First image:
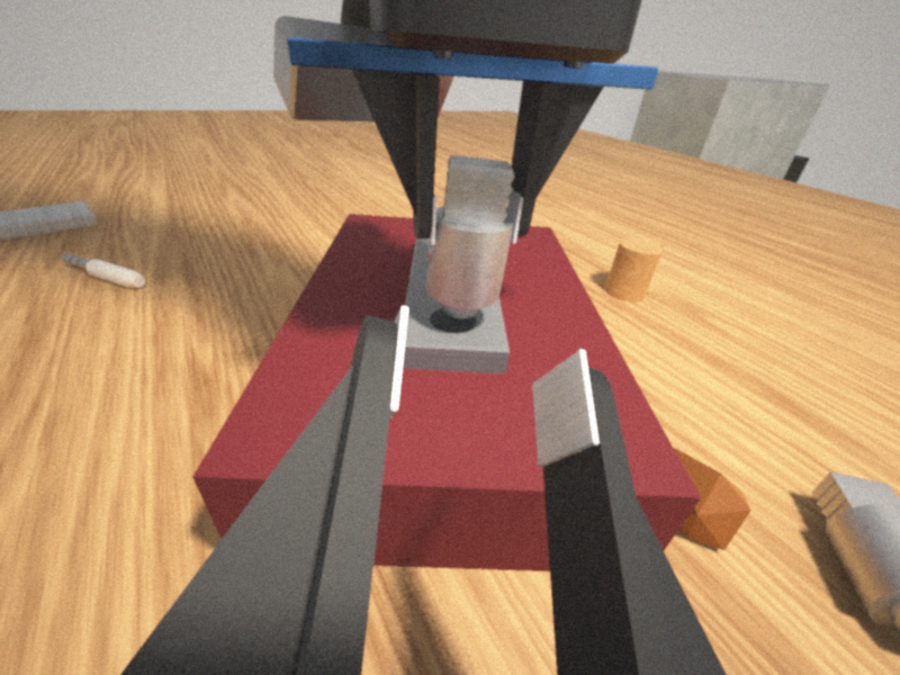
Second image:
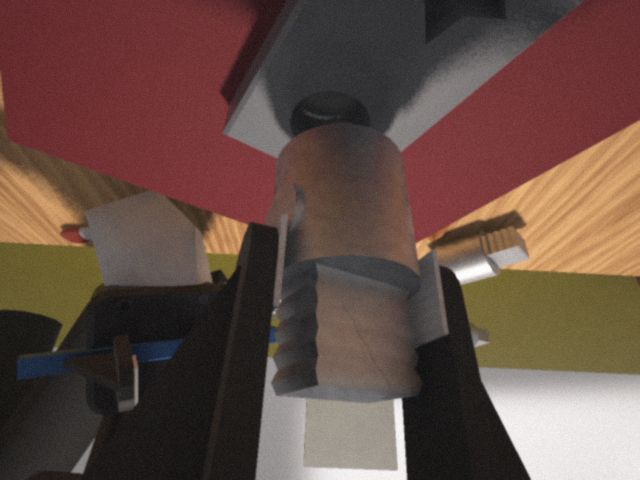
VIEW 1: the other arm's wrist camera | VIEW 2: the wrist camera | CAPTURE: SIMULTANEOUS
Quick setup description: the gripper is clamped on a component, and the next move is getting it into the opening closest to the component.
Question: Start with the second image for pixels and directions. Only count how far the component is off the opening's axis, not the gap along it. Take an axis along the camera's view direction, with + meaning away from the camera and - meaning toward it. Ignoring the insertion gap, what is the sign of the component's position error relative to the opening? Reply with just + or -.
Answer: +
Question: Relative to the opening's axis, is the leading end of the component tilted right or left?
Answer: Left
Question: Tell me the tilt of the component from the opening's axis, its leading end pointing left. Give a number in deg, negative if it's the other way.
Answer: 2
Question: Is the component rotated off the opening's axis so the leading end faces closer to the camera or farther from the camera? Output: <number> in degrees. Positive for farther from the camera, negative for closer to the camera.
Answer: -1
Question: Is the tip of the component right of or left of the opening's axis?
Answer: Right
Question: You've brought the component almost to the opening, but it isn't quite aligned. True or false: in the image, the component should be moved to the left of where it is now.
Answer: True
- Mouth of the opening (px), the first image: [453, 319]
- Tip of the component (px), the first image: [459, 309]
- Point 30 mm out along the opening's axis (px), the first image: [459, 250]
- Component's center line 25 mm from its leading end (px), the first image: [468, 250]
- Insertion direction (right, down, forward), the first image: [-0.07, 0.82, 0.57]
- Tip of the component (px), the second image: [337, 143]
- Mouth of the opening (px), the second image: [330, 125]
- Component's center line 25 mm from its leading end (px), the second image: [341, 233]
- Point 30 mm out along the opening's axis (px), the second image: [326, 230]
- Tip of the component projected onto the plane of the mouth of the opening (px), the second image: [338, 129]
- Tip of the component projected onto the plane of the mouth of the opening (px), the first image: [458, 319]
